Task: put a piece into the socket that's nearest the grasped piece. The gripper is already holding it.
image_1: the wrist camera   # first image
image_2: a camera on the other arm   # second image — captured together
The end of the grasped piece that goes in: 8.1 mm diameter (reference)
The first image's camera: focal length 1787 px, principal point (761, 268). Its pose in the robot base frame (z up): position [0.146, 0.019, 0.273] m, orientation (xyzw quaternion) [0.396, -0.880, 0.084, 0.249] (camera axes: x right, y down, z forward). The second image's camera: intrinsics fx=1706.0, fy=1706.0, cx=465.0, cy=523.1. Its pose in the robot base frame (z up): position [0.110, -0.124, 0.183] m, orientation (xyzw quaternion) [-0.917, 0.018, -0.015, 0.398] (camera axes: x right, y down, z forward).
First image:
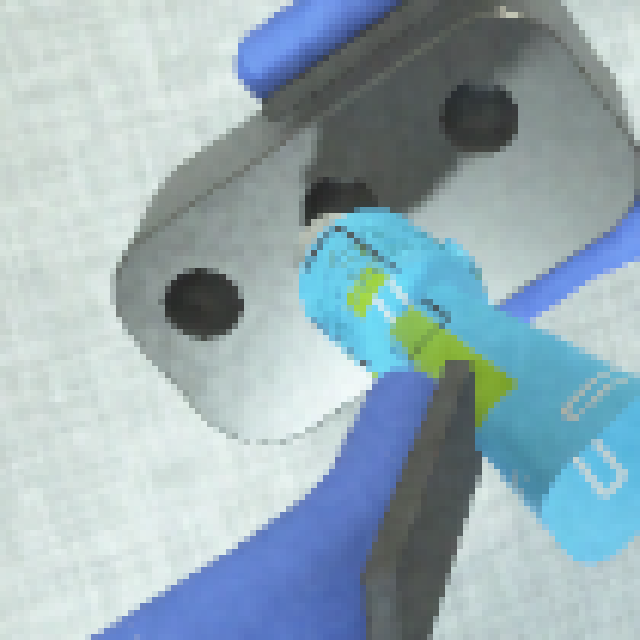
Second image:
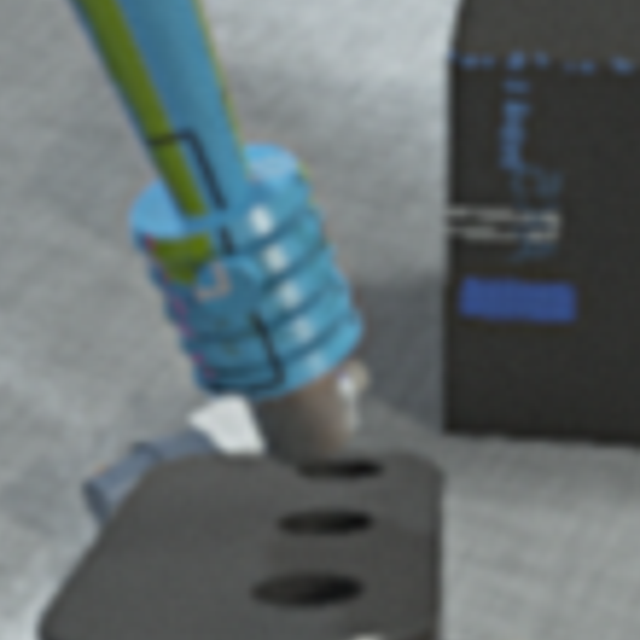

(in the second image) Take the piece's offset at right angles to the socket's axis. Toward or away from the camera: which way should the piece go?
Toward the camera
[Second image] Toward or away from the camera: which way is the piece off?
Away from the camera
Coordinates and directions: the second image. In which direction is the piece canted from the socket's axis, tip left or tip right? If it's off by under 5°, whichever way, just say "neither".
Right
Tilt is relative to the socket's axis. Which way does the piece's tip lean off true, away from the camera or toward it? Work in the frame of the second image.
Away
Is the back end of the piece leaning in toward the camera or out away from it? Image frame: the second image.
toward
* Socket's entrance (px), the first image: (340, 212)
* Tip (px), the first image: (331, 249)
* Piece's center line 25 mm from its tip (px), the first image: (436, 331)
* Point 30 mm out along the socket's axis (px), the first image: (317, 319)
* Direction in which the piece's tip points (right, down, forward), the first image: [-0.57, -0.31, 0.76]
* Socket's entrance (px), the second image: (325, 522)
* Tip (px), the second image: (310, 436)
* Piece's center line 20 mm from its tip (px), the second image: (227, 225)
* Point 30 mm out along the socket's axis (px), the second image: (313, 149)
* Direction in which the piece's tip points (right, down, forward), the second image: [0.26, 0.76, 0.60]
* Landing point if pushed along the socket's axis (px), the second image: (313, 517)
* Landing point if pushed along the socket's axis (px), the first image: (335, 227)
